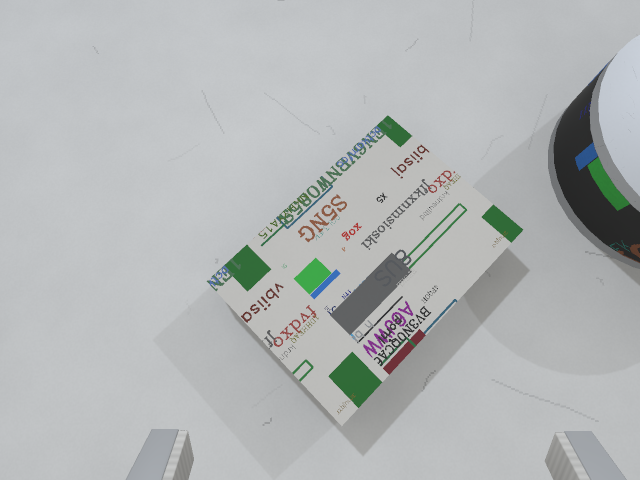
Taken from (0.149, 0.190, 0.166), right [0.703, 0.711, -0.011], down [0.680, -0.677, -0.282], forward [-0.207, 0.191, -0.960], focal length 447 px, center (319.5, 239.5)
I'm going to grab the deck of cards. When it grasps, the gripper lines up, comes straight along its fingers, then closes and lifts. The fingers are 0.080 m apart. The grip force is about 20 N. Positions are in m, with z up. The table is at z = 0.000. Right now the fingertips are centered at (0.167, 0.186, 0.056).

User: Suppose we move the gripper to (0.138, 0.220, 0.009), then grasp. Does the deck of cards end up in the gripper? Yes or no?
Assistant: No

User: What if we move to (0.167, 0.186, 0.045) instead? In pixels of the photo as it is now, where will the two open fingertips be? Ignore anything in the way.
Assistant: (204, 436) and (526, 438)

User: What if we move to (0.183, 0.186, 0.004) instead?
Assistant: (266, 454) and (509, 456)

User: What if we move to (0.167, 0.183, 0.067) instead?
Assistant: (165, 462) and (567, 464)

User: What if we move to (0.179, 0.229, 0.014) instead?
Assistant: (350, 349) and (595, 350)
